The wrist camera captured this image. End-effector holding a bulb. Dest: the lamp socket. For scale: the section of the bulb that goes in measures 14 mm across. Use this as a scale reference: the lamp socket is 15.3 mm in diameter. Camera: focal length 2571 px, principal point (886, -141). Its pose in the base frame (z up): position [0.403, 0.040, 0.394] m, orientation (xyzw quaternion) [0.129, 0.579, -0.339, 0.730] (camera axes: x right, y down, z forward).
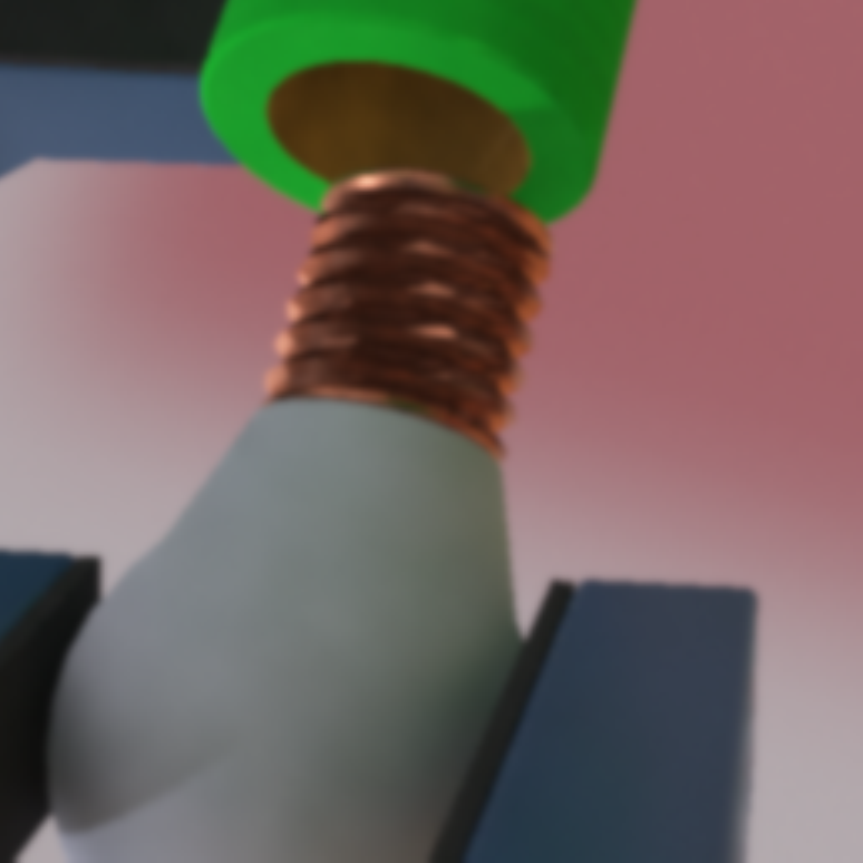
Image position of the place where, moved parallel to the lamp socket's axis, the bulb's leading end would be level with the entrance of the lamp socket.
(452, 176)

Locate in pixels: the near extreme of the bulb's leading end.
(455, 173)

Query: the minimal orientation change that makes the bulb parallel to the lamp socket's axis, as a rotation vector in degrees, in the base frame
[-3, 2, 6]

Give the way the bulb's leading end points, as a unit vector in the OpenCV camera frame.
[0.16, -0.83, 0.53]

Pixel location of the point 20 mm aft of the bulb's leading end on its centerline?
(347, 556)

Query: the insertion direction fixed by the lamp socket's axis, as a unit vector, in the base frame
[0.00, -0.97, 0.23]

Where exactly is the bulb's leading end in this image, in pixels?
(441, 218)

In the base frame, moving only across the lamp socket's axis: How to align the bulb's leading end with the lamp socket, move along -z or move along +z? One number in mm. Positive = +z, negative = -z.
2.3

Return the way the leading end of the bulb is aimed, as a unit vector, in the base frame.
[-0.12, -0.98, 0.18]

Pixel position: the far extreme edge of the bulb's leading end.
(428, 259)

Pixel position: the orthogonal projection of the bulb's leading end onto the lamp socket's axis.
(385, 180)

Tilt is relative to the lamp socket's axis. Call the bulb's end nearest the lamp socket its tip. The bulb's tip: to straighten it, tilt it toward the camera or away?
Away, by 7°.

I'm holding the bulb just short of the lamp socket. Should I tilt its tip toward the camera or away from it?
Away from the camera.

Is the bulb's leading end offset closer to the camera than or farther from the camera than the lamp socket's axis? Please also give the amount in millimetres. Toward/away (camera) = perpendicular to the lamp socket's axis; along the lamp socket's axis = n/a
2.6 mm farther
